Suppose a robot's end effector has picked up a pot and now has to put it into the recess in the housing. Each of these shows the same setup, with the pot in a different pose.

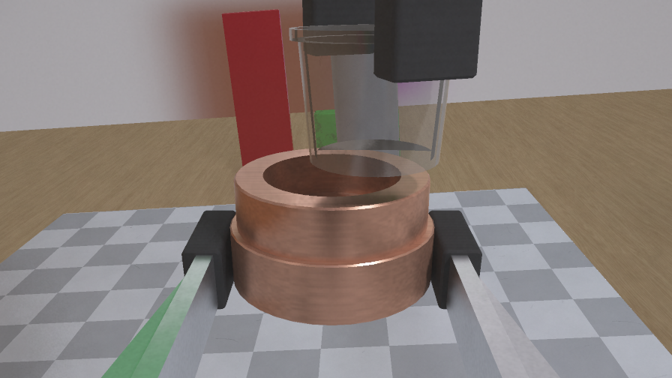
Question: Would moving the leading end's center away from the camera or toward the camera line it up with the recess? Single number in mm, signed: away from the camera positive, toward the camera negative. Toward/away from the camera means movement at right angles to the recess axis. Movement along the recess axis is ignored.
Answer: 9
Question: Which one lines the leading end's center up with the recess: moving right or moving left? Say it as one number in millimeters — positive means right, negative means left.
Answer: -9
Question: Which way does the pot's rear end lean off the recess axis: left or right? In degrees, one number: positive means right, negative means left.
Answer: -1
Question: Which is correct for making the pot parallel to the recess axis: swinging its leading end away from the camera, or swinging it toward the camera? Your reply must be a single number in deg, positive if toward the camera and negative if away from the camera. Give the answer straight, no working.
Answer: -1
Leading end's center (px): [374, 158]
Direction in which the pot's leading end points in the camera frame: [0.01, 0.95, 0.32]

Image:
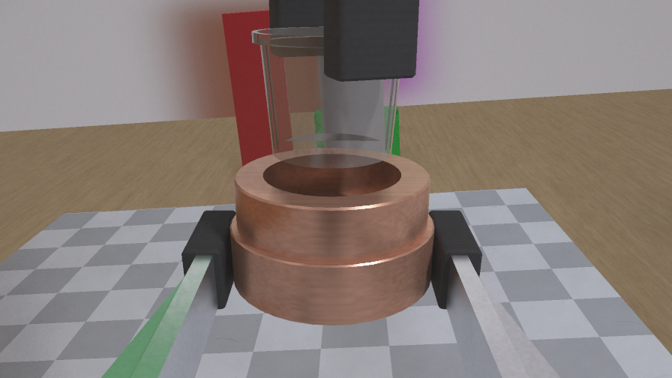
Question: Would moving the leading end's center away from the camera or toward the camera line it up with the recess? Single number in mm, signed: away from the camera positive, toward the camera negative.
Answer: 0
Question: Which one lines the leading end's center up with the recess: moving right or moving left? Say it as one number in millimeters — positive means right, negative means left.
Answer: 0
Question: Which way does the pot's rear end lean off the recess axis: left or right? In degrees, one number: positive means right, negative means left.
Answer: 0
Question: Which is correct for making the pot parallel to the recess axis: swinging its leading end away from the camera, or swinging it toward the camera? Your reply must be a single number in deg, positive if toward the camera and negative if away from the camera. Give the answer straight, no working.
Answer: 0
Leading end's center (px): [332, 150]
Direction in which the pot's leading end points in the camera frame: [0.00, 0.94, 0.33]

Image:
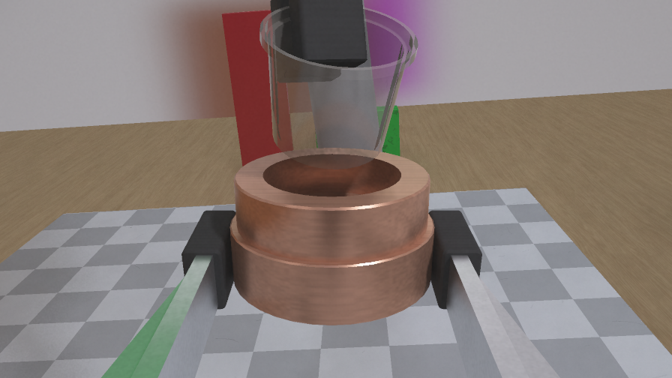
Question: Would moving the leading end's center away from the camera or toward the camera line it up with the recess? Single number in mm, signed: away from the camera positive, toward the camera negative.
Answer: -9
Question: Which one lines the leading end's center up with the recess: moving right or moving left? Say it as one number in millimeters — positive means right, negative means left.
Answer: 1
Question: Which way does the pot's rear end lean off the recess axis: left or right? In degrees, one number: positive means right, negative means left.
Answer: 5
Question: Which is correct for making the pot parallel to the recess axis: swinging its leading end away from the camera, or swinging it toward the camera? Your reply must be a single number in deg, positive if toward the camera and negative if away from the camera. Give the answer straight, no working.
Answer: 20
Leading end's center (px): [328, 135]
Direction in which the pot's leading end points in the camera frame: [-0.10, 0.77, 0.63]

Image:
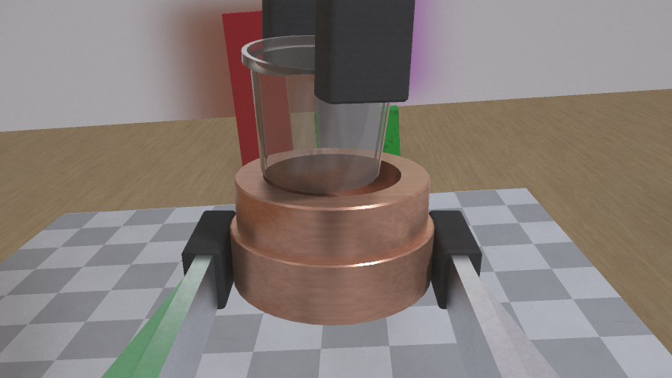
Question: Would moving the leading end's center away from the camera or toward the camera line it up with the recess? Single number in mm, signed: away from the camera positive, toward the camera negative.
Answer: 1
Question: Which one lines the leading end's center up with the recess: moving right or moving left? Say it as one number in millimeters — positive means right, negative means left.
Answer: 3
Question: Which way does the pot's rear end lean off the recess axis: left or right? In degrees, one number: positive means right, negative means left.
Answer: 2
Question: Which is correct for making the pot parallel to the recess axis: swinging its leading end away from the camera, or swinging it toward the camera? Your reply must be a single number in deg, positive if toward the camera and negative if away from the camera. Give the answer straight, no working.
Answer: 7
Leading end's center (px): [320, 166]
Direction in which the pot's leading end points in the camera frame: [-0.04, 0.90, 0.44]

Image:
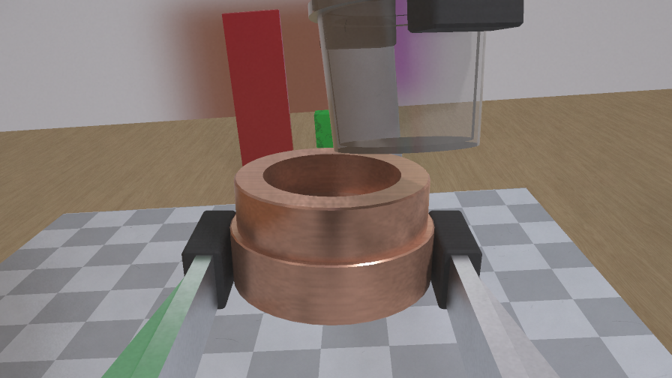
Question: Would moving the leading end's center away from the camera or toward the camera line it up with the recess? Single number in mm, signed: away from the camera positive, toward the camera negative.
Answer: 19
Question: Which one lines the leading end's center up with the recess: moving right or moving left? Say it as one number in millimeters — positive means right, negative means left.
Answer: -14
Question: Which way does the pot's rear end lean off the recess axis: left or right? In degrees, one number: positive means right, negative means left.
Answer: -4
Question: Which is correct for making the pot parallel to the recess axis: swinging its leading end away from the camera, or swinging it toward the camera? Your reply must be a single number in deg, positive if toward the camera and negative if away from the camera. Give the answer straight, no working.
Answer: -11
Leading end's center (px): [405, 146]
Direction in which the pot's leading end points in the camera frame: [0.05, 0.99, 0.15]

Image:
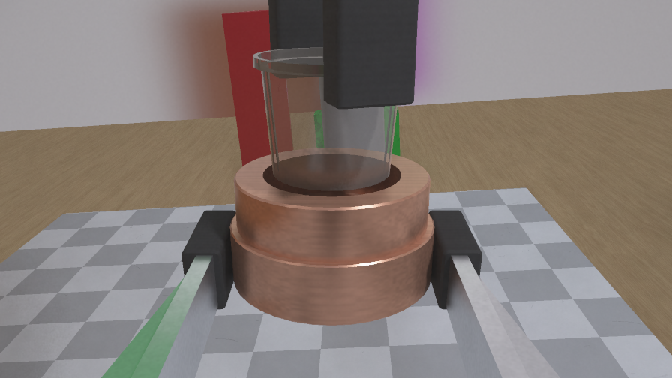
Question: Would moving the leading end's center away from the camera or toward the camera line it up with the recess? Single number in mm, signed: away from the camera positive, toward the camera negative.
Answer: -1
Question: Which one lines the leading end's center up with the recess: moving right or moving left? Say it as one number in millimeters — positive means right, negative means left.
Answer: 0
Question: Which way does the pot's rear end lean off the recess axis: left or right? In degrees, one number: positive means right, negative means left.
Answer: 0
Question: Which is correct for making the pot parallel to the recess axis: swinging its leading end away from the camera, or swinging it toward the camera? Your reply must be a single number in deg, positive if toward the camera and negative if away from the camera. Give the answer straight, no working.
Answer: 0
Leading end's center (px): [331, 170]
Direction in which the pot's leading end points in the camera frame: [0.00, 0.94, 0.34]

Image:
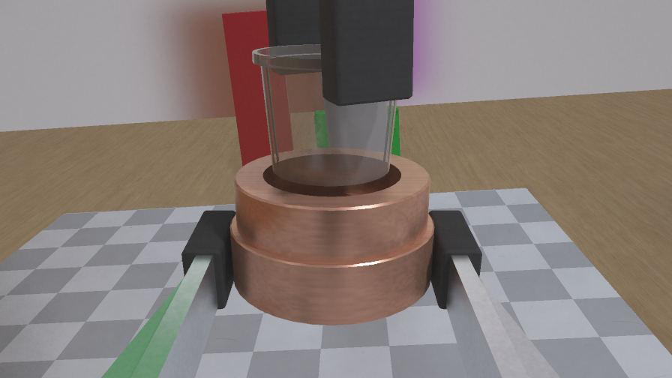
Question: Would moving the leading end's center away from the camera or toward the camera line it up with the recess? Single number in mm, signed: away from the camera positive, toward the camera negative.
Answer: -1
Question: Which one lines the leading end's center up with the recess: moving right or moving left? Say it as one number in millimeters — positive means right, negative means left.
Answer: 0
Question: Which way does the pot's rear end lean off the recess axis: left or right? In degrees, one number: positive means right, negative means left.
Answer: 0
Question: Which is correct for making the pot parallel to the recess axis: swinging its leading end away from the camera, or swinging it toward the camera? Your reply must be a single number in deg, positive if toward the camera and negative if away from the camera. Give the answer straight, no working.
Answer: 0
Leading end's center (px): [331, 167]
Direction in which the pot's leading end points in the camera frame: [0.00, 0.94, 0.33]
